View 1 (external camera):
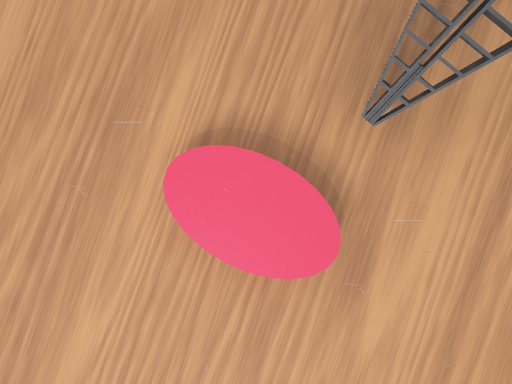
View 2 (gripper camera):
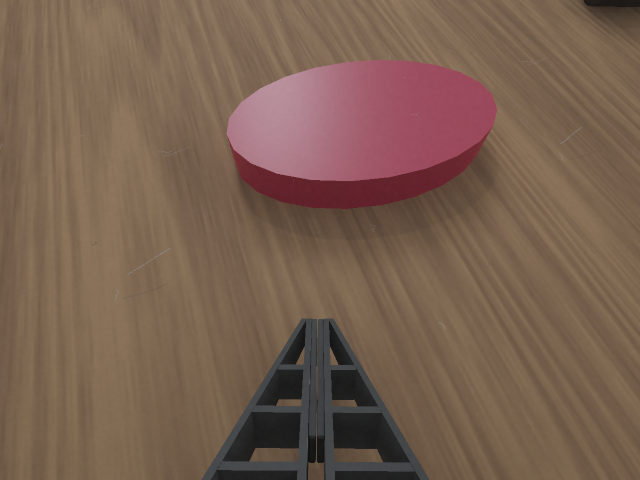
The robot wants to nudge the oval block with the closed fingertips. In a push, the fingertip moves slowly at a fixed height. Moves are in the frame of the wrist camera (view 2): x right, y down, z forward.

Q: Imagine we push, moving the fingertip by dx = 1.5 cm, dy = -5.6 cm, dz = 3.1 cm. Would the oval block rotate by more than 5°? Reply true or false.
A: false

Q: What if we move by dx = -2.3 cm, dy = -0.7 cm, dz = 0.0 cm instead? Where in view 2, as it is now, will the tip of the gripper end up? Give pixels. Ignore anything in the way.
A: [236, 304]
